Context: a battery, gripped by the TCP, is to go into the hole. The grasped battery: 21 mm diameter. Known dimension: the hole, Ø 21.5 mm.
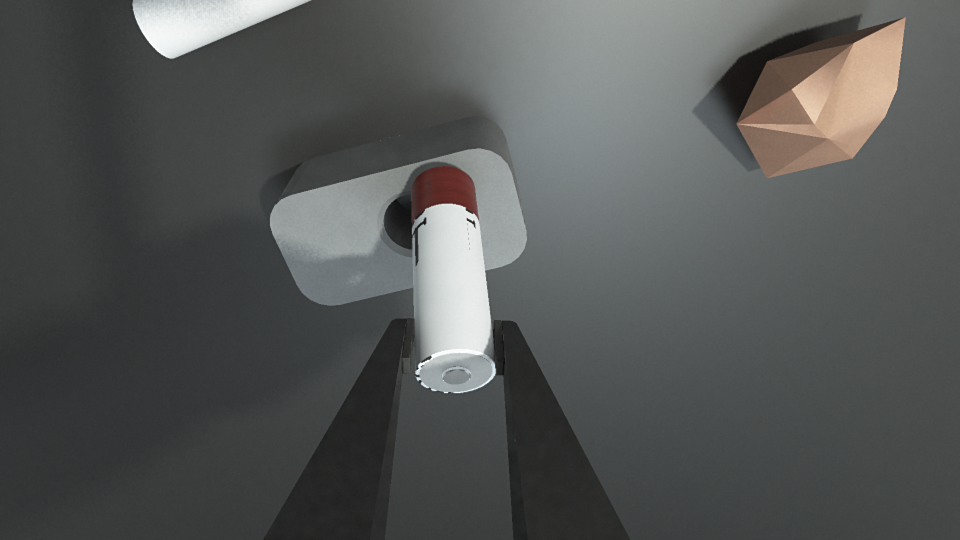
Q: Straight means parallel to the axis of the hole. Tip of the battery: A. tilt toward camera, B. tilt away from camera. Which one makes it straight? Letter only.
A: B

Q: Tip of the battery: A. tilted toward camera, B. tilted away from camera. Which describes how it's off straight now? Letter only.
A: A

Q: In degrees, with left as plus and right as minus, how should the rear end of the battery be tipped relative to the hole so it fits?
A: +7°

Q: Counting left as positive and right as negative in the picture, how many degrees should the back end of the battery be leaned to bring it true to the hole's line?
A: 7°

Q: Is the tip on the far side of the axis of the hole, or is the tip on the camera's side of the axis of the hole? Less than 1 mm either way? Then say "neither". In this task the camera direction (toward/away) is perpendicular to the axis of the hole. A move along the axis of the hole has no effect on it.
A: camera's side

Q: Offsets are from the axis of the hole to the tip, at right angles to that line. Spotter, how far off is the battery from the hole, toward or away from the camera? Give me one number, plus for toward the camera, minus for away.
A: +15.7 mm

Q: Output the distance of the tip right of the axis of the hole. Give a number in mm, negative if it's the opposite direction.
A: +8.1

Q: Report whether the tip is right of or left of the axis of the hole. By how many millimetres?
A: right, 8.1 mm

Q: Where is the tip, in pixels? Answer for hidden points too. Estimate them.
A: (443, 190)

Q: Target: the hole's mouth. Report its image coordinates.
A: (414, 225)

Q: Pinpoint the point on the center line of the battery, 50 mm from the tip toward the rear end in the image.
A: (451, 311)

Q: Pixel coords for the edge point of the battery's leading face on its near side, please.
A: (447, 165)

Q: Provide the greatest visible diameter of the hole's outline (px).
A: 63 px

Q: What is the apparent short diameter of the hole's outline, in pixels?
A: 56 px

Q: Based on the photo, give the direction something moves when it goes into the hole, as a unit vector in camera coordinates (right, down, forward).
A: [-0.02, -0.50, 0.86]

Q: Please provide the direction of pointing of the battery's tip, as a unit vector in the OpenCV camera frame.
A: [-0.09, -0.76, 0.65]

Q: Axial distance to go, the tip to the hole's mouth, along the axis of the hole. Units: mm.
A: 3.4 mm

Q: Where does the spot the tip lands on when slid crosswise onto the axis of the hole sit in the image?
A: (413, 229)

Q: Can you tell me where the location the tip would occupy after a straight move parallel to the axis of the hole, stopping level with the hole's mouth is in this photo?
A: (443, 186)
